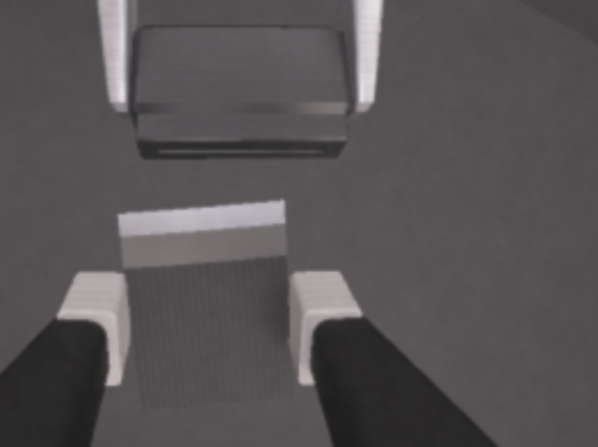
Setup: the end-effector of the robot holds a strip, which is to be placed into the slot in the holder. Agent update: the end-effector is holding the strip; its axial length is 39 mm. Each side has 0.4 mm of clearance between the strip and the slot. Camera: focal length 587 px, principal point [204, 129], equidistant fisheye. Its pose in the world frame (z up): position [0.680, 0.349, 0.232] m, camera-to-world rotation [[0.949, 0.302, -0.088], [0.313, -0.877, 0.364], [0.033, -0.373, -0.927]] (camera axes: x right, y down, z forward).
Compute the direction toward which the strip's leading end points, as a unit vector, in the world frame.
[-0.37, 0.83, 0.41]
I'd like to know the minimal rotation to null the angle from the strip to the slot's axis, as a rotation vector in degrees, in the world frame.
[-24, -8, -5]
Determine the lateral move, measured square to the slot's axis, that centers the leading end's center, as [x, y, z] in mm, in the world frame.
[7.2, 2.4, 0.5]
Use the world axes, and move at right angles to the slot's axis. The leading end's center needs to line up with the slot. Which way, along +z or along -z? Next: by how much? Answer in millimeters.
+z, 0.5 mm
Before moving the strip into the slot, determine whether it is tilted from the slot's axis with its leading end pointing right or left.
Left
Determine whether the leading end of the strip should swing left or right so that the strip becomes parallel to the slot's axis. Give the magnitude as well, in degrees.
Right, 3°
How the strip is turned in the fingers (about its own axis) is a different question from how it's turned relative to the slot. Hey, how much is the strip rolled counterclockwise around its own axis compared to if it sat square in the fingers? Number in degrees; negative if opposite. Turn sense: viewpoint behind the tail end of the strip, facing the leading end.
-1
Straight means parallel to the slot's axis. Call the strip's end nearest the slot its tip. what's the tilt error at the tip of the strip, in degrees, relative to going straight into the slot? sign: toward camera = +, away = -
+26°
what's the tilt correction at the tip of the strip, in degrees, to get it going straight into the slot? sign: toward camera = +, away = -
-26°
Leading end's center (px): [200, 207]
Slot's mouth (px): [242, 150]
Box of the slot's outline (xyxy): [159, 147, 324, 152]
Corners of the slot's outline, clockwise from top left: [159, 148], [324, 147], [322, 151], [159, 152]
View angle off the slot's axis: 69°
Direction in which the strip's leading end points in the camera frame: [-0.08, -1.00, -0.04]
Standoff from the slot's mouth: 10.8 mm
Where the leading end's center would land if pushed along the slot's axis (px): [200, 150]
